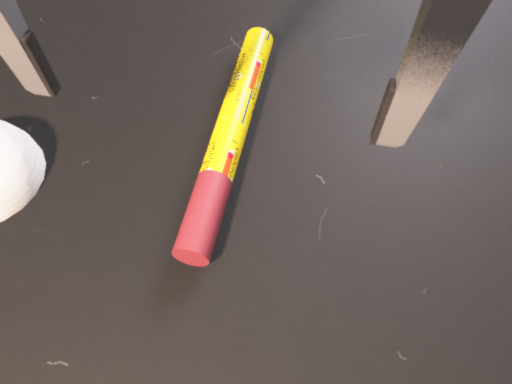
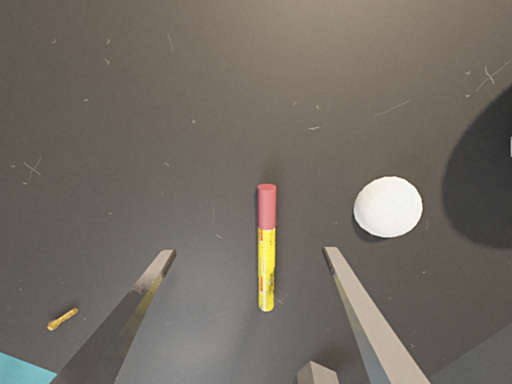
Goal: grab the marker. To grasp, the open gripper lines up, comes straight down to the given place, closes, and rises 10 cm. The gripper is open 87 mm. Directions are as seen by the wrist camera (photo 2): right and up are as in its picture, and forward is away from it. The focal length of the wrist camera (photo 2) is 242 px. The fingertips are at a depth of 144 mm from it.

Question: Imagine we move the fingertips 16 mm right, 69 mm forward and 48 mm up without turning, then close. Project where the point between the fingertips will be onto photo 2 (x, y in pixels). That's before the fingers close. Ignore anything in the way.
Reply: (269, 177)

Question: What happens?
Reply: The fingers miss it, and close on air.

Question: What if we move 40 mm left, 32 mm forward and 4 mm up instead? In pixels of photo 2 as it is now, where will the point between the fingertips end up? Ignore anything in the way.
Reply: (194, 234)

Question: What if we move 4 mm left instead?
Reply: (241, 250)
